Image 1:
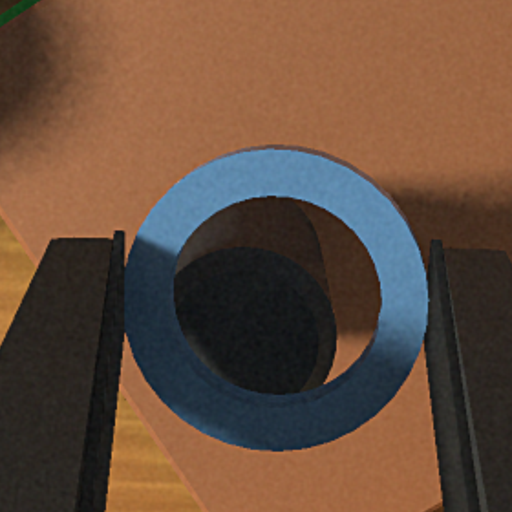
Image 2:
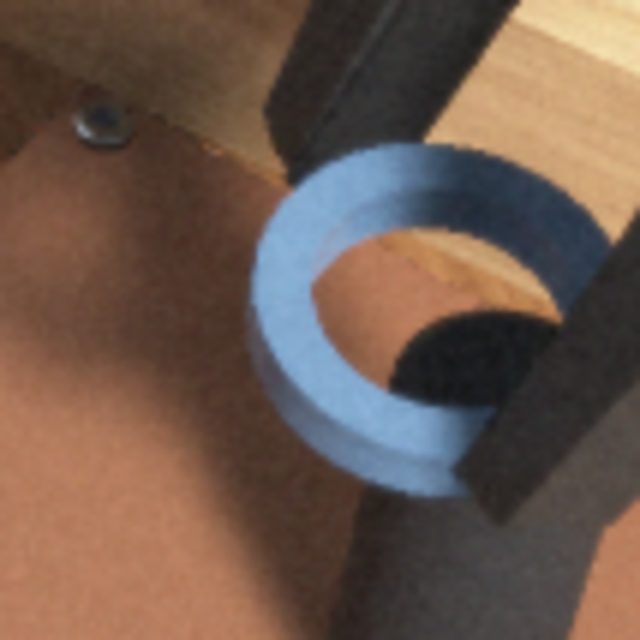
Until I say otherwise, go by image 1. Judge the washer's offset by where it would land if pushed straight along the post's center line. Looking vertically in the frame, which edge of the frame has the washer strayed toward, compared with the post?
The top edge
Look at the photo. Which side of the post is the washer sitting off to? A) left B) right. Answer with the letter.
B
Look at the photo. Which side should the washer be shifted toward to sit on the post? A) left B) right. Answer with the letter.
A
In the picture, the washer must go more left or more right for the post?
More left
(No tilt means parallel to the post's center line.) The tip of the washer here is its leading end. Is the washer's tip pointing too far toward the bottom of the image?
Yes
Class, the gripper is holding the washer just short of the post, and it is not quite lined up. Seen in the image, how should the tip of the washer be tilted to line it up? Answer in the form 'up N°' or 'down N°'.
up 3.4°
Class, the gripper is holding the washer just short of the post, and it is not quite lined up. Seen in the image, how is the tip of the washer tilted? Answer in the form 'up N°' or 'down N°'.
down 3.4°
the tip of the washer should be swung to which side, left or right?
left
